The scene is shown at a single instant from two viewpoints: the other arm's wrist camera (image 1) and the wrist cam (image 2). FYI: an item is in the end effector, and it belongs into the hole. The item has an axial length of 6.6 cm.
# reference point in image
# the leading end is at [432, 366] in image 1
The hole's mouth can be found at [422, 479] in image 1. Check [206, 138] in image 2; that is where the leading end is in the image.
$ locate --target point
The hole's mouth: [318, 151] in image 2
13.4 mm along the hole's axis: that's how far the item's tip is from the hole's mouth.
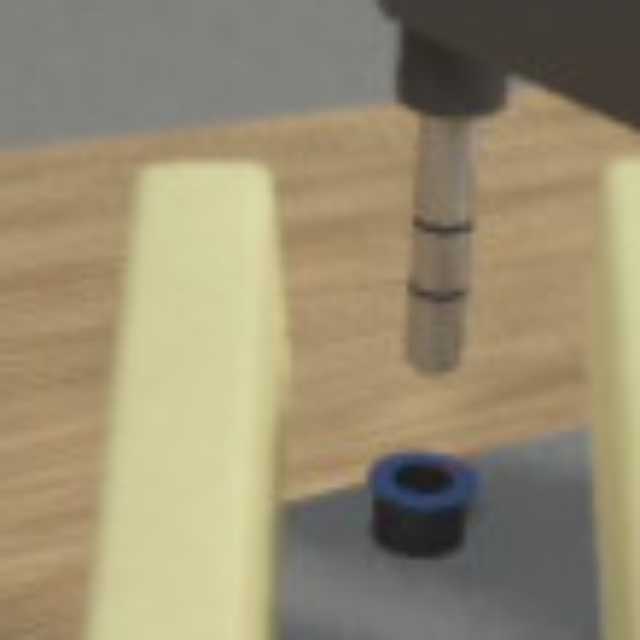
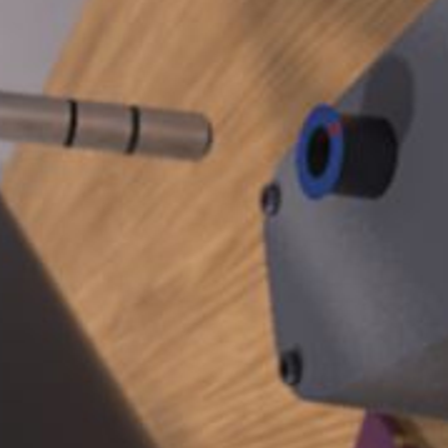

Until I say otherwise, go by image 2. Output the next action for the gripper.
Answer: It's lined up and straight, so push it straight in.
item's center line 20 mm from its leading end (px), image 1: [445, 191]
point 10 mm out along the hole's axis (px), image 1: [429, 395]
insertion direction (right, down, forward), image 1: [-0.09, 0.94, 0.31]
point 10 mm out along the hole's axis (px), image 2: [235, 142]
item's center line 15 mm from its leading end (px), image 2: [84, 124]
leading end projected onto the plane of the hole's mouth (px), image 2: [318, 151]
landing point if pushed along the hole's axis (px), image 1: [423, 478]
